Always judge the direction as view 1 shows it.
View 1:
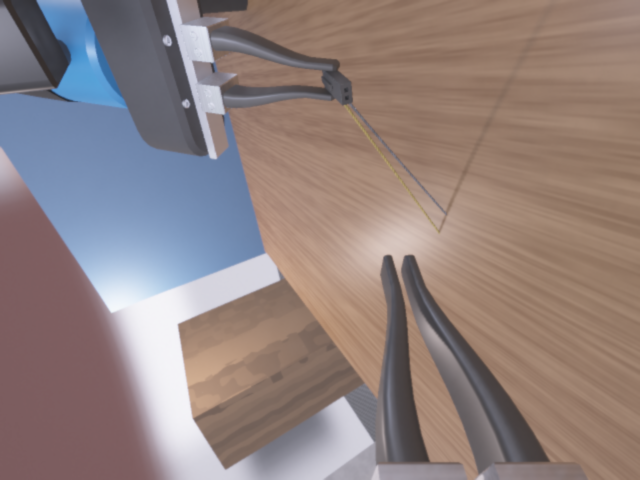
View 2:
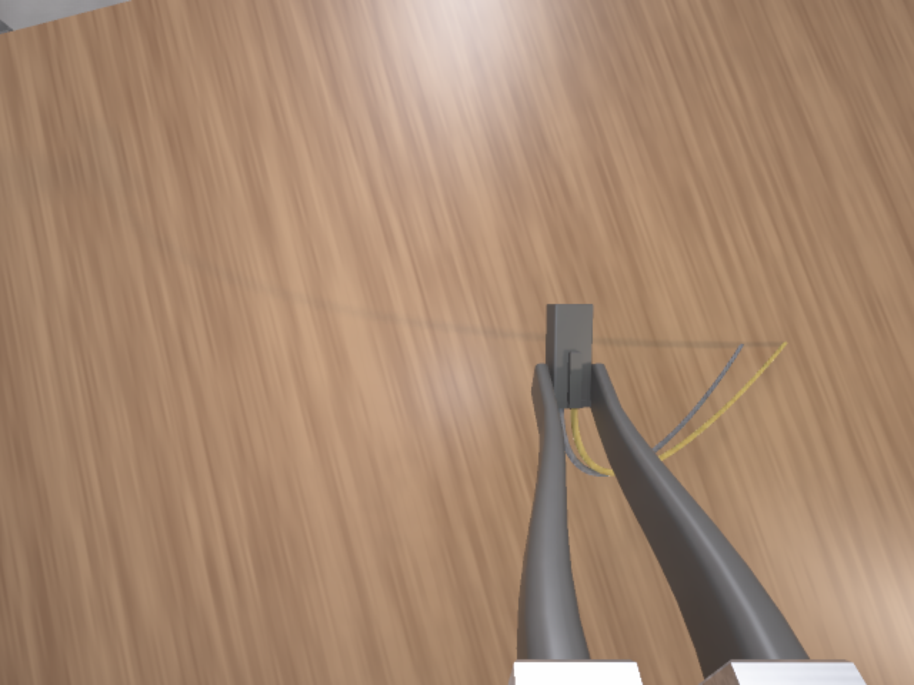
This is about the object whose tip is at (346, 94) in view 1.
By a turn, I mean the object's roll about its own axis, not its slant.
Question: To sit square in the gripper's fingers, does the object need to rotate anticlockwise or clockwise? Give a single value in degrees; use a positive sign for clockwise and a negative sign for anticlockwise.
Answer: 11.4
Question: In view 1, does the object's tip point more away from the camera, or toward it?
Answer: toward
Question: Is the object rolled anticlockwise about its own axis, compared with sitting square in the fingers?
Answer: yes
